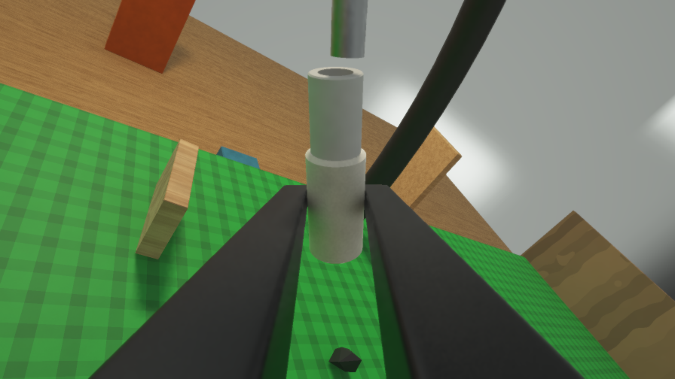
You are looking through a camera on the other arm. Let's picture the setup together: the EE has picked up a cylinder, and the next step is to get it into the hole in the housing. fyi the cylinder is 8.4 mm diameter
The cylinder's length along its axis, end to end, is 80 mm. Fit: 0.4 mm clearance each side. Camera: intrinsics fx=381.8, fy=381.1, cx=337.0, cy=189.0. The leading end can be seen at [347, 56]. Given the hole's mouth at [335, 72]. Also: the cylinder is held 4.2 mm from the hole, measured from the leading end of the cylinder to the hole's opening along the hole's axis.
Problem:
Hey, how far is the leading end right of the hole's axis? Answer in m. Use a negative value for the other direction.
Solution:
+0.003

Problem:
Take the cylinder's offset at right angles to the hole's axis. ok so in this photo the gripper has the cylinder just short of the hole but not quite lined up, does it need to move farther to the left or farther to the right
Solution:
farther to the left
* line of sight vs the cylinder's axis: 83°
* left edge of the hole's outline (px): [317, 72]
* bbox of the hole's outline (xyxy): [317, 68, 353, 75]

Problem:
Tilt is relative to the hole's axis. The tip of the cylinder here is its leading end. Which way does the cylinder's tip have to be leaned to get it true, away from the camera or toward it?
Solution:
Away
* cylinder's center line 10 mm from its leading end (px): [349, 11]
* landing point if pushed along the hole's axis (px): [347, 73]
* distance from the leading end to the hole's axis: 0.003 m
